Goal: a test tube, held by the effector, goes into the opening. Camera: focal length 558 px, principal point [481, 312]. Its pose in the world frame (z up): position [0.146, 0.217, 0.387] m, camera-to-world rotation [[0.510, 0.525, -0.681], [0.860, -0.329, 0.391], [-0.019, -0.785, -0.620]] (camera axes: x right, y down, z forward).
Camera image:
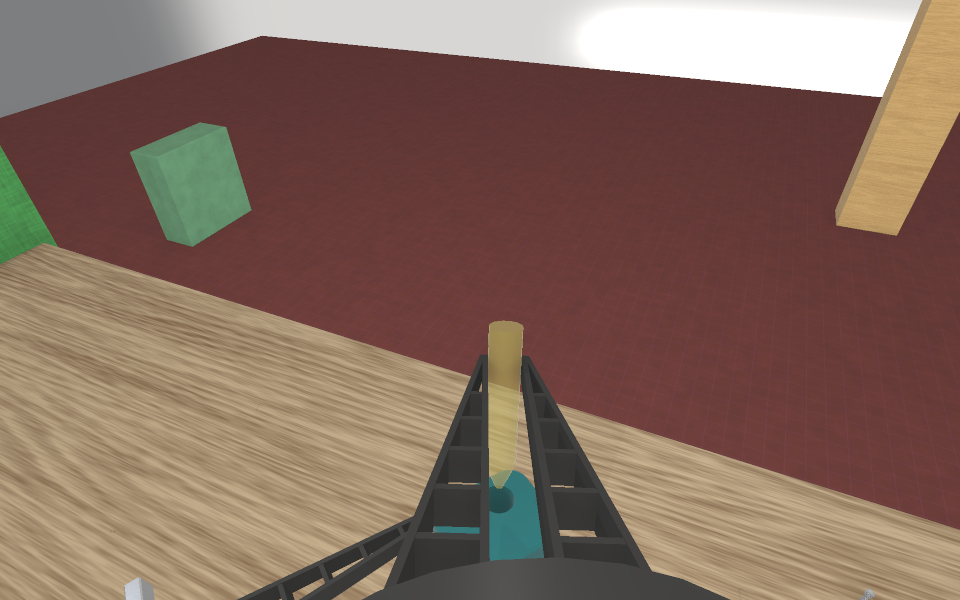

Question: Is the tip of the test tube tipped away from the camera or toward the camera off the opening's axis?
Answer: Toward
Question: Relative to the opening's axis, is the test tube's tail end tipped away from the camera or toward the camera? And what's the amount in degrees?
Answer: 19.5° away
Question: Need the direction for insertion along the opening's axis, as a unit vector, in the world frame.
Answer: [0.00, -0.03, -1.00]
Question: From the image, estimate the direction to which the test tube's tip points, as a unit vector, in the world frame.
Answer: [0.27, -0.22, -0.94]
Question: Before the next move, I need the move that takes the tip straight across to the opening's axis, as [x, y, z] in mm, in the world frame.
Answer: [0.0, 0.1, 0.0]
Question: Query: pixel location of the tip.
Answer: [498, 486]
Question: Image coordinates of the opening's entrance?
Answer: [498, 499]
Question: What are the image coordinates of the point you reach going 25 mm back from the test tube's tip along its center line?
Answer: [501, 422]
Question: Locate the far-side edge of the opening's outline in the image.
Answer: [499, 485]
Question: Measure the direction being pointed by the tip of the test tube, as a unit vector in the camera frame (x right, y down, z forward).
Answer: [-0.03, 0.95, 0.31]
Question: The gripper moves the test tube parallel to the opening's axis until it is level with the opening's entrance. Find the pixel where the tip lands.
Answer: [498, 499]
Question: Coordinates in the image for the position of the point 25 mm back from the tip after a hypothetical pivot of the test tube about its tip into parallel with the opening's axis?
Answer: [501, 439]
